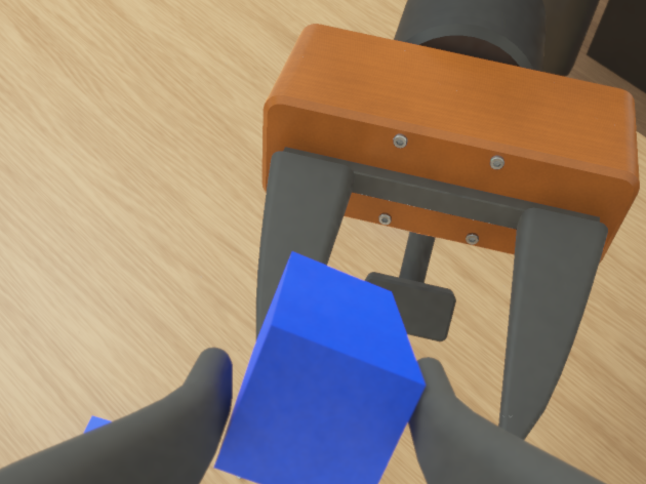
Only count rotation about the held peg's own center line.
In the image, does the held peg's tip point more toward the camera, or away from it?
away
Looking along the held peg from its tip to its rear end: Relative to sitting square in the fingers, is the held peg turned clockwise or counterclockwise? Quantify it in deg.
counterclockwise, 20 degrees
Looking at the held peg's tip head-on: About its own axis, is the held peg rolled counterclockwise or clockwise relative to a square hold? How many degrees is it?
counterclockwise, 20 degrees
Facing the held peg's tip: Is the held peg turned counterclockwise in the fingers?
yes
